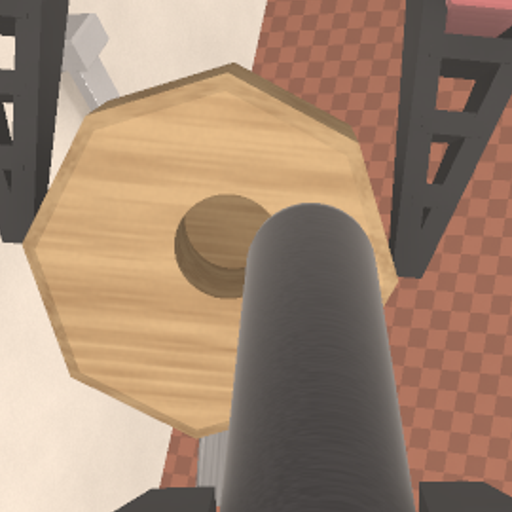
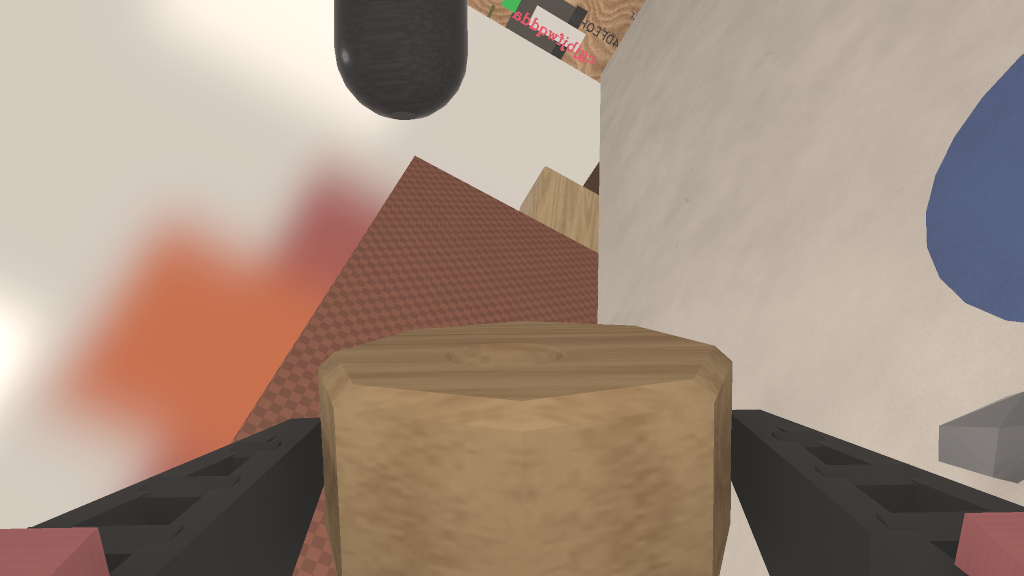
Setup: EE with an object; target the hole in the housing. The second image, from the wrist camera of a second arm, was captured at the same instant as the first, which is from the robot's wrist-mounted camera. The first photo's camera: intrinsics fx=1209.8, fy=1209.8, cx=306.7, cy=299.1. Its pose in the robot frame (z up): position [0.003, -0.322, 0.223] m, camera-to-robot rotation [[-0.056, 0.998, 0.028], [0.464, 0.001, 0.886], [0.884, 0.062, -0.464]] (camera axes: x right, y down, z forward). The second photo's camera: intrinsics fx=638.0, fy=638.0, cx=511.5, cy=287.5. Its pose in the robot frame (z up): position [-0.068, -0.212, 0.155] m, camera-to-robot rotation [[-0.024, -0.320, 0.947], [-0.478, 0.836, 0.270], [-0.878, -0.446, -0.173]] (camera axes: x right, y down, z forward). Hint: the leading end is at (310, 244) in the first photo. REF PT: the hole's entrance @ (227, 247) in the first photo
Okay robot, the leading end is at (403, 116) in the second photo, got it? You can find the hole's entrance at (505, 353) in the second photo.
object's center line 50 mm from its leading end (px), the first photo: (316, 489)
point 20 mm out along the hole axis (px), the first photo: (220, 283)
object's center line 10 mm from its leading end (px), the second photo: (401, 21)
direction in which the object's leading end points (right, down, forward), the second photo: [0.02, 1.00, -0.05]
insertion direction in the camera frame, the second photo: [0.02, 1.00, 0.10]
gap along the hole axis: 27 mm
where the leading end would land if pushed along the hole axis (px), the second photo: (412, 368)
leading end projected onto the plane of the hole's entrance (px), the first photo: (306, 202)
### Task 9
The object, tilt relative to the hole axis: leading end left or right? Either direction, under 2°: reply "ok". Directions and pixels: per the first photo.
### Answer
ok
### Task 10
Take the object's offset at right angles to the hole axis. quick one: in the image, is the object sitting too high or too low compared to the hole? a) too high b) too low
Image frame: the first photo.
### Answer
a
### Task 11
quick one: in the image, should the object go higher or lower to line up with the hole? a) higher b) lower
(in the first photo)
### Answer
b
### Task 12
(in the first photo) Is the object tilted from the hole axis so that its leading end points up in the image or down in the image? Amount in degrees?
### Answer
up, 9°
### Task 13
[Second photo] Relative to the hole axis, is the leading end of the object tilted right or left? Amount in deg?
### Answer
left, 1°
